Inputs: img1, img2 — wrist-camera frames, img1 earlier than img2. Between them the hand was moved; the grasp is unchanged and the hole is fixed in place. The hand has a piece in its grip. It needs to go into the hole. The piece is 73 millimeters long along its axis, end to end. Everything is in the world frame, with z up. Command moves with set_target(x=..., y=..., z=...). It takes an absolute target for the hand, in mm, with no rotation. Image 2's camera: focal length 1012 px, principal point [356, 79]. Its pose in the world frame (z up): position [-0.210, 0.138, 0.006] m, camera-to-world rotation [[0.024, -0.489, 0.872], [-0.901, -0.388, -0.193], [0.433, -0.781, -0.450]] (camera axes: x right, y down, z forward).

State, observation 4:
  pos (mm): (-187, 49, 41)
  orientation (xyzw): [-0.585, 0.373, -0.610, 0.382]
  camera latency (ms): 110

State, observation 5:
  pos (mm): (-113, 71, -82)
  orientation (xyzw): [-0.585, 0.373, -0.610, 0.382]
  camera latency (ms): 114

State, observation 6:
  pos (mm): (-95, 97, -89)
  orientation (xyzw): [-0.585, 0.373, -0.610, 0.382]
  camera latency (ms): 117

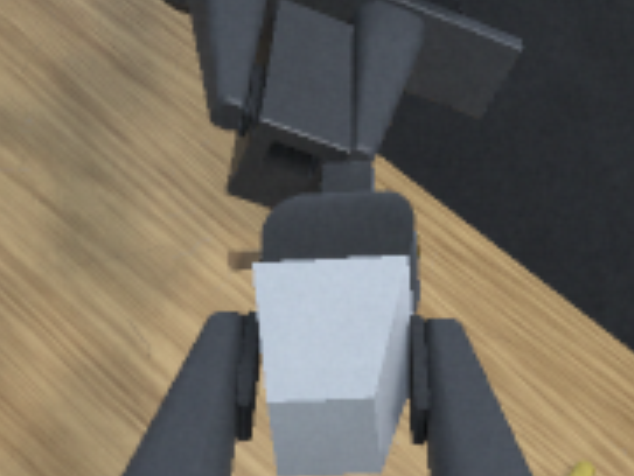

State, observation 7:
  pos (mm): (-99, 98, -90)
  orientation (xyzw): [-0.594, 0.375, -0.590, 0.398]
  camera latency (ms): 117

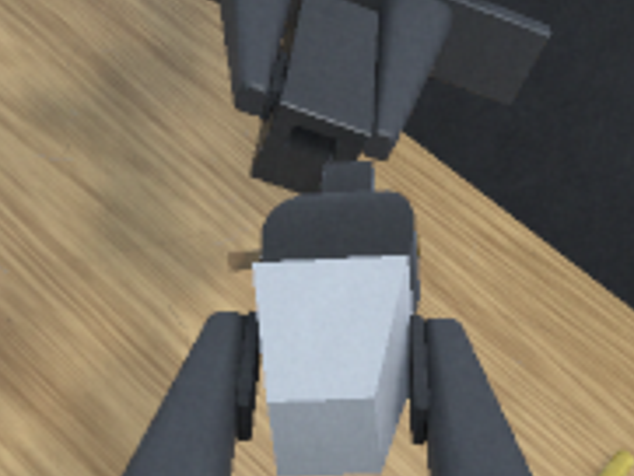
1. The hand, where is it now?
(-99, 98, -90)
